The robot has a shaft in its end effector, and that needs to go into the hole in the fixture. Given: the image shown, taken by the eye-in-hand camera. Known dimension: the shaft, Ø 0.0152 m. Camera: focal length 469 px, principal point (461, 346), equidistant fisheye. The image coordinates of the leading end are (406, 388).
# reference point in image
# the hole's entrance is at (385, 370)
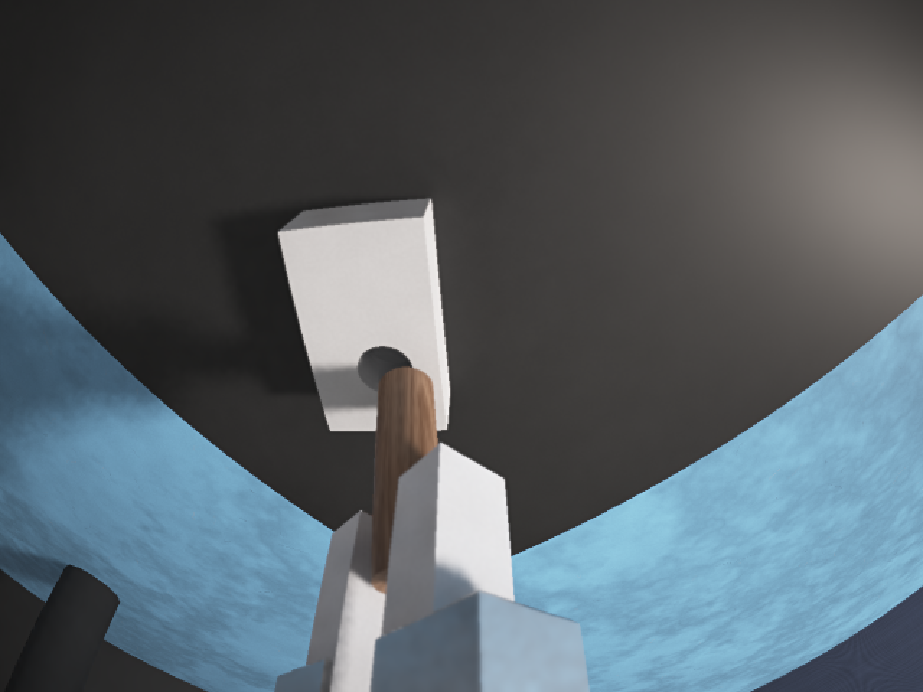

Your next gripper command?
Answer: Swing the shaft's back end 8 degrees left and 3 degrees to the near side, pivoting on its leading end. Shift the shaft 6.7 mm left and 3.1 mm to the near side. Then push it straight in.
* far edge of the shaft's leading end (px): (400, 407)
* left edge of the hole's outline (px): (357, 363)
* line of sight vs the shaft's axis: 42 degrees
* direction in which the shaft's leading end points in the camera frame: [-0.09, -0.60, 0.80]
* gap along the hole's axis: 1.3 mm
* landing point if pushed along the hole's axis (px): (406, 385)
